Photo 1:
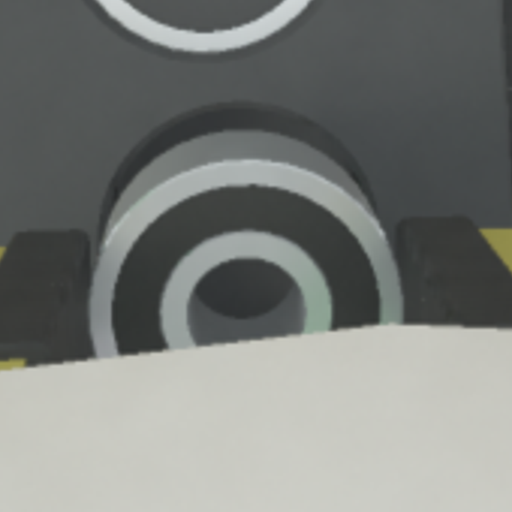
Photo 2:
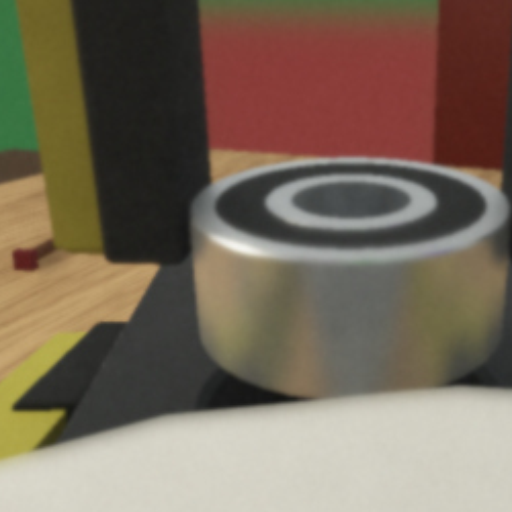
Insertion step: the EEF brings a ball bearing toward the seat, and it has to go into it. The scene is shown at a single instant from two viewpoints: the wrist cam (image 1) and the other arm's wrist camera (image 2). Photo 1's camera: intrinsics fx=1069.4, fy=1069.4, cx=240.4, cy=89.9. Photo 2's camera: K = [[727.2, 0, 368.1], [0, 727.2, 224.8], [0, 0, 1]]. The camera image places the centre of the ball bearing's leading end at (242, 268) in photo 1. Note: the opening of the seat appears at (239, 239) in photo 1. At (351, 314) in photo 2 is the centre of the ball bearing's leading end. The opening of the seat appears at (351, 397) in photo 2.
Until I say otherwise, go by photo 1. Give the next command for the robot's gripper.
It's lined up and straight, so push it straight in.
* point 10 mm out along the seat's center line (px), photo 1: (241, 263)
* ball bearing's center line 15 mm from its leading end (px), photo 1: (246, 313)
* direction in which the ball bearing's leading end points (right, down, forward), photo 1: [-0.03, -0.19, 0.98]
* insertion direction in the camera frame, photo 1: [-0.03, -0.19, 0.98]
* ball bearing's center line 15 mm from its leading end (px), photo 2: (351, 201)
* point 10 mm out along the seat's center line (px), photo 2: (350, 329)
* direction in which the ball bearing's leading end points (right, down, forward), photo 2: [0.00, 0.94, 0.35]
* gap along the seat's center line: 12 mm
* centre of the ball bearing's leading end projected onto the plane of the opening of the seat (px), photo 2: (352, 396)
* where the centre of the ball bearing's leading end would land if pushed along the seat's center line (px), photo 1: (240, 238)

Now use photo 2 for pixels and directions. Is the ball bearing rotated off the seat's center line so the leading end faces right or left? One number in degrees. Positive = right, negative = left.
0

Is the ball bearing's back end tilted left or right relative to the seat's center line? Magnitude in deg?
0°
